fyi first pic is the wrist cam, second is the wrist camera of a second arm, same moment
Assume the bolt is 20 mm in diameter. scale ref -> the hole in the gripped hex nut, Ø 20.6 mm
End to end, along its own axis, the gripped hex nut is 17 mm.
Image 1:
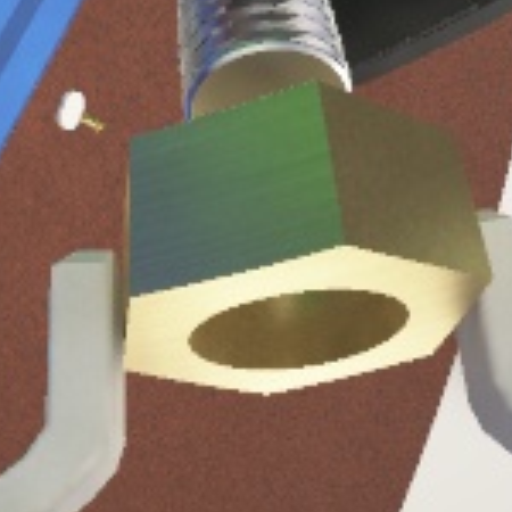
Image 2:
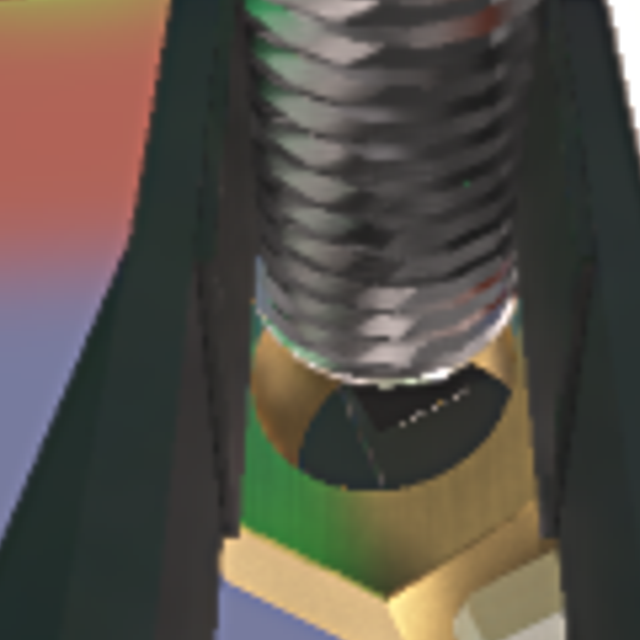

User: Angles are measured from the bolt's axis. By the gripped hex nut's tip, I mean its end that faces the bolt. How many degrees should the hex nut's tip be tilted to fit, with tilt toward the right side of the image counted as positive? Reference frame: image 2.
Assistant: 10°
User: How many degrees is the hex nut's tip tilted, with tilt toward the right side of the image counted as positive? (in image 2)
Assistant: -10°
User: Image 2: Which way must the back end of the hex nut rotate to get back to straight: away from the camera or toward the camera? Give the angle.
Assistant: Toward the camera, 5°
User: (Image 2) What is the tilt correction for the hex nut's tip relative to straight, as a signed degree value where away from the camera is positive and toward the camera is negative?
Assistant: +5°
